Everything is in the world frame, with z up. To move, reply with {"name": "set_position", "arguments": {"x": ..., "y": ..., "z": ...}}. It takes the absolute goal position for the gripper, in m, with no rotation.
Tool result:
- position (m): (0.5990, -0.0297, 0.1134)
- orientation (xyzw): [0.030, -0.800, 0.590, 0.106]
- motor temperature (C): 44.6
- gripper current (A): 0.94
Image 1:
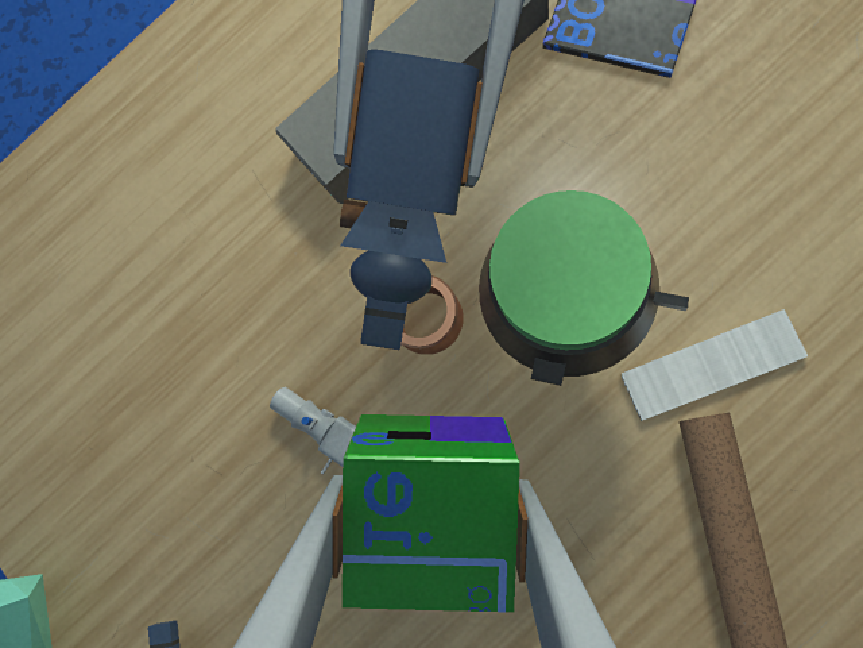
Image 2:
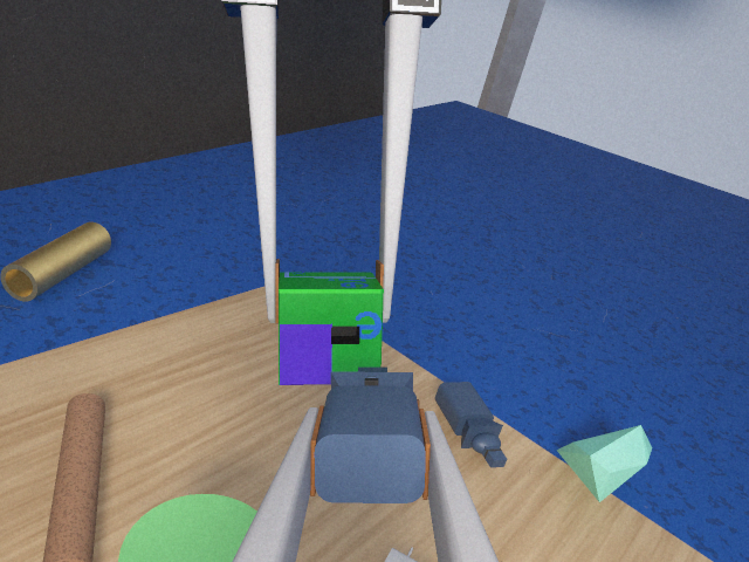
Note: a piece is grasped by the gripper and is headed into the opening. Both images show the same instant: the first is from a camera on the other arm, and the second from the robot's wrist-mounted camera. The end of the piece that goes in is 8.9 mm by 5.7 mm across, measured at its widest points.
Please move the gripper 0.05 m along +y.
{"name": "set_position", "arguments": {"x": 0.5990, "y": 0.0203, "z": 0.1134}}

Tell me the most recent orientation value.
[0.030, -0.800, 0.590, 0.106]
